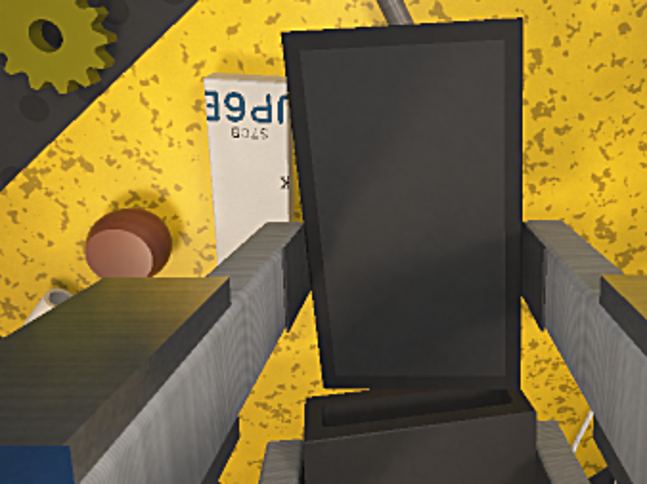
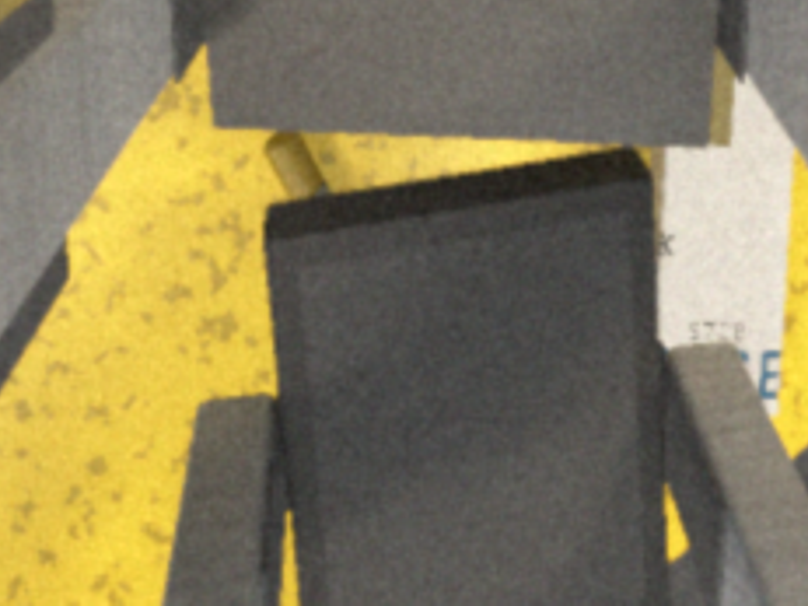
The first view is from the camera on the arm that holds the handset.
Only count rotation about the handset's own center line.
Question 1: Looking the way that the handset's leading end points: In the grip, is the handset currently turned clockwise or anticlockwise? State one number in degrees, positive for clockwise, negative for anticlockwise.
3.2
